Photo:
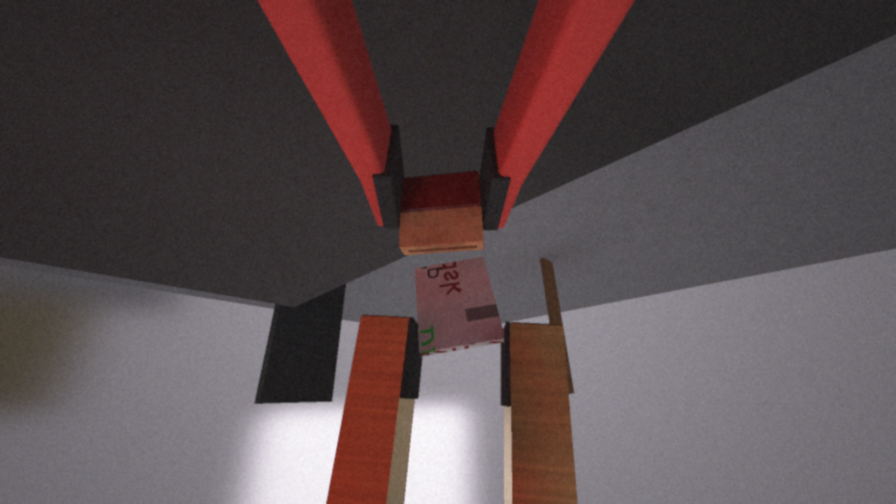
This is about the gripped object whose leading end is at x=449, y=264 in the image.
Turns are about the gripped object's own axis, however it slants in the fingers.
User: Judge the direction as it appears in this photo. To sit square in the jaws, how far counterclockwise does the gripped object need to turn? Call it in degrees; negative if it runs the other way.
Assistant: -4
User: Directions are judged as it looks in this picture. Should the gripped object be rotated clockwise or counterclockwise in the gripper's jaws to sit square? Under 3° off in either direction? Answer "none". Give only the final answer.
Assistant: Clockwise
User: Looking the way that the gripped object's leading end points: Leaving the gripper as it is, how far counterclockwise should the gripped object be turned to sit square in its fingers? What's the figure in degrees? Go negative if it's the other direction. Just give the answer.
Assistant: -4
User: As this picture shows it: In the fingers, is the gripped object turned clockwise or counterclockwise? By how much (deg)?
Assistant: Counterclockwise, 4°
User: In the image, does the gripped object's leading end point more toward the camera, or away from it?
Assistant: Away
